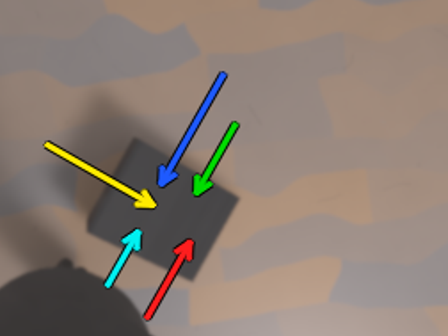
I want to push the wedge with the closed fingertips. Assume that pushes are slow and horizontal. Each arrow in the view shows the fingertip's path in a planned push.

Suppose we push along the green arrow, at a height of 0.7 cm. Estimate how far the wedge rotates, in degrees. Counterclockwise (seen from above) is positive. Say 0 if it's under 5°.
-19
